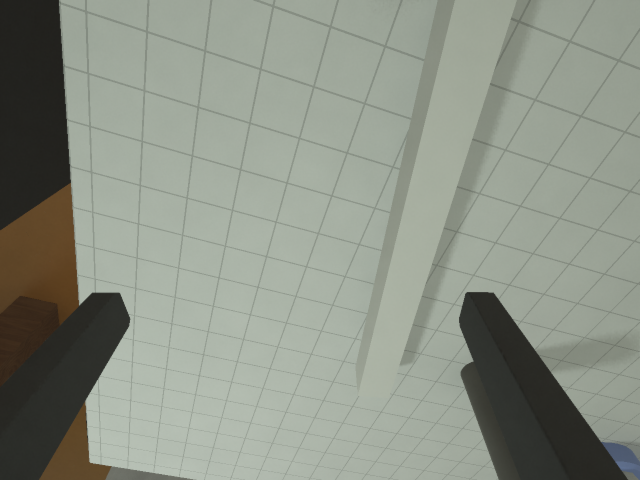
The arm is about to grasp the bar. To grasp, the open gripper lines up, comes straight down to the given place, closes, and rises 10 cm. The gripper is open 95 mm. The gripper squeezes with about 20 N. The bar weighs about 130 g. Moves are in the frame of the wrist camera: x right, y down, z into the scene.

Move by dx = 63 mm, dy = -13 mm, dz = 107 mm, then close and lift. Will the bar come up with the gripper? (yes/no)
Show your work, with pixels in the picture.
Open fingertips: (333, 250) and (499, 250)
Their height above the table: 16 mm
Way in: clear.
The fingers overlap it by 9 mm from their tips.
Width at the pads: 24 mm
Once gripped, the pads press on it about 5° from head-on.
Weight: about 130 g
Center of mass: (407, 248), 1 mm horizontally from the middle of where it's gripped
The pads can hold that.
Answer: yes
